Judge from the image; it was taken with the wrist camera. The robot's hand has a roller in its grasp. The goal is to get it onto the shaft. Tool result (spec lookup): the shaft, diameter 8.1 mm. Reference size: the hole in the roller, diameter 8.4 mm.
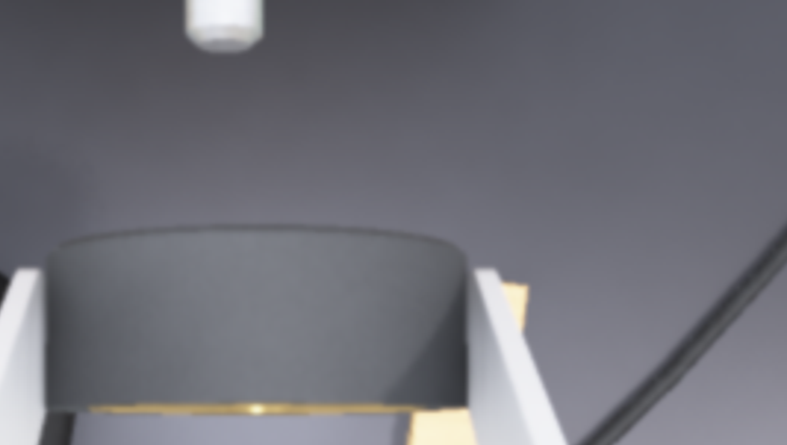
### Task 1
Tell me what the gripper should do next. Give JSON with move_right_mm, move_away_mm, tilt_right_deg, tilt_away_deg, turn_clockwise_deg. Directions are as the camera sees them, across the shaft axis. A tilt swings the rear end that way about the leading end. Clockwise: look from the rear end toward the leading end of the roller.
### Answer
{"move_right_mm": -3.5, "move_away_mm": -9.5, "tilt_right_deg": 0, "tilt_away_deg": 0, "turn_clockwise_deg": 0}
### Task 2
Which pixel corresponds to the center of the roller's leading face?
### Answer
(256, 253)
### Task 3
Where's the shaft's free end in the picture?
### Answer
(224, 45)
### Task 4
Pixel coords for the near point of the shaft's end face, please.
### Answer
(224, 38)
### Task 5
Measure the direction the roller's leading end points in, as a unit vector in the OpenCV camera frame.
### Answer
[0.00, -1.00, 0.08]
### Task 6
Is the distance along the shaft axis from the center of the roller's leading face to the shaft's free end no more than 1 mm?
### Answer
no
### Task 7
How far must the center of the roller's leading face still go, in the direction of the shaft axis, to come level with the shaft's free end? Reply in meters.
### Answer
0.021 m
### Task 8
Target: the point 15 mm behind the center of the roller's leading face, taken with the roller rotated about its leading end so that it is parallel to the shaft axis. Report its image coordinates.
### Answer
(256, 388)
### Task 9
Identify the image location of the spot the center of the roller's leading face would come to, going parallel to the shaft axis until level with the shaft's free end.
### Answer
(256, 67)
